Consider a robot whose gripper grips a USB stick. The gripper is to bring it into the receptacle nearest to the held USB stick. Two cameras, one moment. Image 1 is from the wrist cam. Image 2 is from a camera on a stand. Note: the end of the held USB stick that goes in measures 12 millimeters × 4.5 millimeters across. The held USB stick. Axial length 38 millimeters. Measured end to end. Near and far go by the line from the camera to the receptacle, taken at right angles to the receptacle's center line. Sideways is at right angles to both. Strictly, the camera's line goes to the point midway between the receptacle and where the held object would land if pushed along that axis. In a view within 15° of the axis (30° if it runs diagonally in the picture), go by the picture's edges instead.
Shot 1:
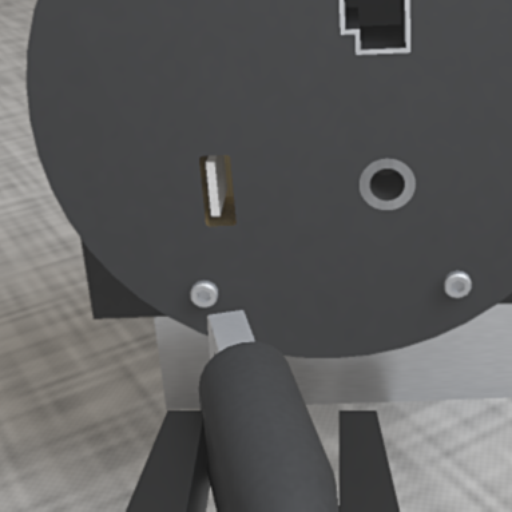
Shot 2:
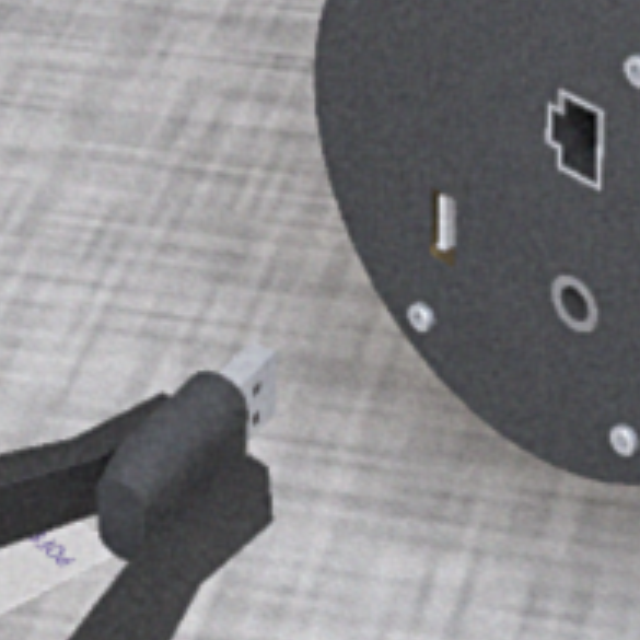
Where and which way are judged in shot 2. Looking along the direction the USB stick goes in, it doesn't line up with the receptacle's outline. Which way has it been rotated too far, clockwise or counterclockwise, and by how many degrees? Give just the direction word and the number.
clockwise 3
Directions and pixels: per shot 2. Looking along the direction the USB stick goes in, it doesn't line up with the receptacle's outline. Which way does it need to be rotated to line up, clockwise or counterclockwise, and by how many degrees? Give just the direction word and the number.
counterclockwise 3
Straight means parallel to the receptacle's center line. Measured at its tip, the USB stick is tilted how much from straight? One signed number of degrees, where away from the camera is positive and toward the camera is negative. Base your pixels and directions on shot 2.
+11°
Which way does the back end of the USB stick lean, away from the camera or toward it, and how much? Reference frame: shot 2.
Toward the camera, 11 degrees.
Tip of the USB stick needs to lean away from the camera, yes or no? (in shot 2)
No
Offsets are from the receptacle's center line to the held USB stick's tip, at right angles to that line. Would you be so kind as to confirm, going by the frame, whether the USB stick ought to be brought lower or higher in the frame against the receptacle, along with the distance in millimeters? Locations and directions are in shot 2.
Higher, 6.8 mm
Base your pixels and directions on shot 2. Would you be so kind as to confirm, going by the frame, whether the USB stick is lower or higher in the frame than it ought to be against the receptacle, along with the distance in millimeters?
Lower, 6.8 mm
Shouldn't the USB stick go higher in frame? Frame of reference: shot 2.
Yes
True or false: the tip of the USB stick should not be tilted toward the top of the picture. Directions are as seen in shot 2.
True
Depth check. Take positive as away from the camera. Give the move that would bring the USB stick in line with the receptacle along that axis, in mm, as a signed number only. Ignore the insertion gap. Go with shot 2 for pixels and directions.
+1.9
